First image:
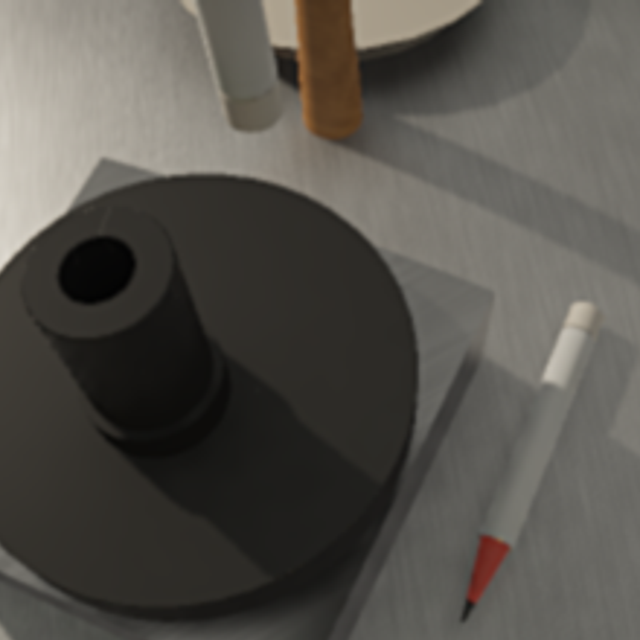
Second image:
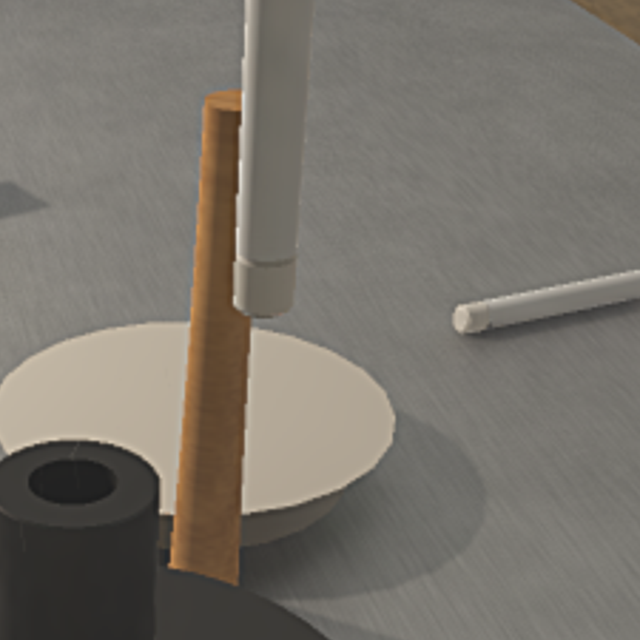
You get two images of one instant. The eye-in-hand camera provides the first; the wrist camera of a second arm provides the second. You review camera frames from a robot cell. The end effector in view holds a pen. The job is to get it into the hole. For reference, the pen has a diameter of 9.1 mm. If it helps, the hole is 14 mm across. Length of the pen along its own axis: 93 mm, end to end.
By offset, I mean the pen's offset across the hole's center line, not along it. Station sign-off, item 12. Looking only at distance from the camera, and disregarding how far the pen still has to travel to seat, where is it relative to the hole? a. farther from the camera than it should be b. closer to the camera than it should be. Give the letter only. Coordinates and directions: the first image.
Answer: a

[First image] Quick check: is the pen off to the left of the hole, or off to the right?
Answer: It's off to the right.
